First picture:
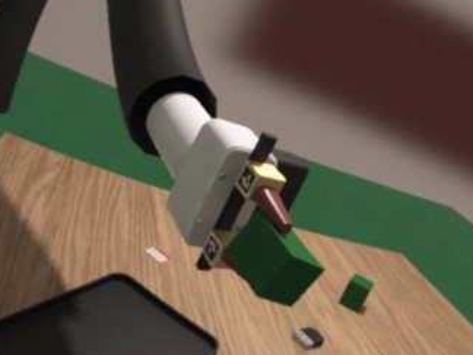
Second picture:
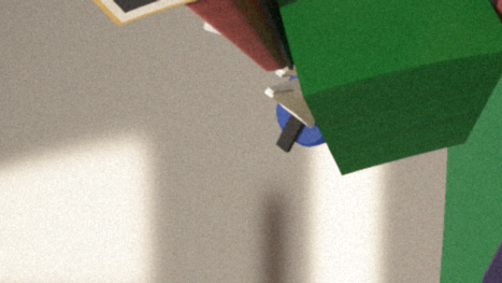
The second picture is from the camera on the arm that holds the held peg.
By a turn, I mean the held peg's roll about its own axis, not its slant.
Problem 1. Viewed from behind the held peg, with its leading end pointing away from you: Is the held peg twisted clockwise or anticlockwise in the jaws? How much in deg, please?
15° anticlockwise
